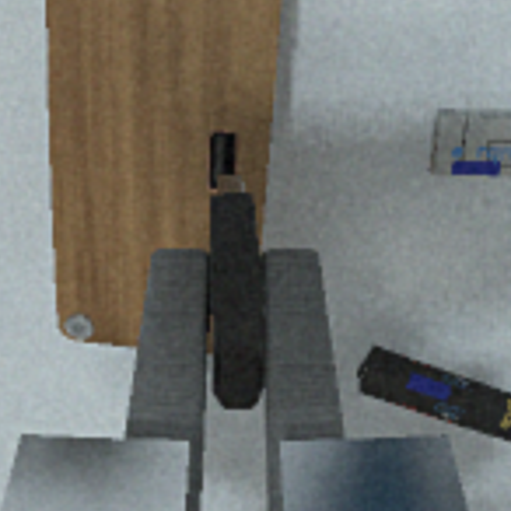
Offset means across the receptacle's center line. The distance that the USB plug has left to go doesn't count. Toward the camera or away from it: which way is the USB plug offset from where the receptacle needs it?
Away
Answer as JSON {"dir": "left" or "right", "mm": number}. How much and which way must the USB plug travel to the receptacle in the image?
{"dir": "left", "mm": 3}
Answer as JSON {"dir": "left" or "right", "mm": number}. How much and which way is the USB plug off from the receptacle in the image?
{"dir": "right", "mm": 3}
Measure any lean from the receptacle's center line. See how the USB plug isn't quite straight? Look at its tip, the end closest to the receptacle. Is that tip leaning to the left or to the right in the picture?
Left
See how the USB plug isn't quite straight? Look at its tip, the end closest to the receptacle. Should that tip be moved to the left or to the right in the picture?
Right
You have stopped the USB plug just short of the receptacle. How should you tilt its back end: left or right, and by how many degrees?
Left, 6°
